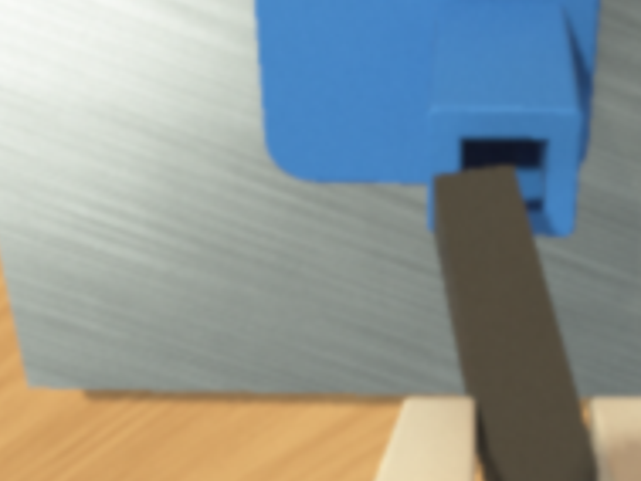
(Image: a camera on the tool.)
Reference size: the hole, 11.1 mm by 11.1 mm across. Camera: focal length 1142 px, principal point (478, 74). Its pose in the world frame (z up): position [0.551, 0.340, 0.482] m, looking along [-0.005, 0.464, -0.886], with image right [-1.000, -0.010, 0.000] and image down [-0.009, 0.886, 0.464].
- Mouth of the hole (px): (503, 175)
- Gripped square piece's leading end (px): (472, 195)
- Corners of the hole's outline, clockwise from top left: (460, 136), (548, 138), (544, 212), (458, 210)
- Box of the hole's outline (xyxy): [458, 136, 548, 212]
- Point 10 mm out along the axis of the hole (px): (504, 220)
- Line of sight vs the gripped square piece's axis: 49°
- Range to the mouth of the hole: 14.5 cm
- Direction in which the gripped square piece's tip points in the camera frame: [-0.18, -0.67, 0.72]
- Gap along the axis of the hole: 6.4 mm
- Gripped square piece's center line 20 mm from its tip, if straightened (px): (471, 301)
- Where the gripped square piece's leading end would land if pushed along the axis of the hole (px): (472, 167)
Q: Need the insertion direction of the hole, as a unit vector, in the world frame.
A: [0.00, 0.00, -1.00]
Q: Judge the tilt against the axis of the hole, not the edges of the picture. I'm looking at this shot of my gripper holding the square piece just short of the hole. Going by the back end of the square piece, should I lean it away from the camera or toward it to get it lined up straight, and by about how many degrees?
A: Toward the camera, 15°
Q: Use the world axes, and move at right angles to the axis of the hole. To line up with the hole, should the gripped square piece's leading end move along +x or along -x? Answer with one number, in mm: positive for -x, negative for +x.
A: 3.9
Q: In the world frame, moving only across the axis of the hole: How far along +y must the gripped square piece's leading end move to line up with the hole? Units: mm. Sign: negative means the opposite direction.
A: 1.1
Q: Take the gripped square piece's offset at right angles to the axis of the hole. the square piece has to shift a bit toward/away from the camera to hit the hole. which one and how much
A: away, 1.2 mm
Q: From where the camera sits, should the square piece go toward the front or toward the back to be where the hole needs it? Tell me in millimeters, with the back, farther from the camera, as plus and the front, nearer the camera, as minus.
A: +1.2 mm
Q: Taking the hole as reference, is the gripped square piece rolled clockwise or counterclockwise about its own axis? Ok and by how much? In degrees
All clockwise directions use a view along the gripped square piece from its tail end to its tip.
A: 1° counterclockwise
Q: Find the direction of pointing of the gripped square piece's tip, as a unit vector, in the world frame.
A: [0.18, -0.25, -0.95]
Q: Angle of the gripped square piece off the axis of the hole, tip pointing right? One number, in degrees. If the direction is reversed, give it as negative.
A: -10
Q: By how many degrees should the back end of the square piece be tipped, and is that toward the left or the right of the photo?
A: 10°, toward the left.
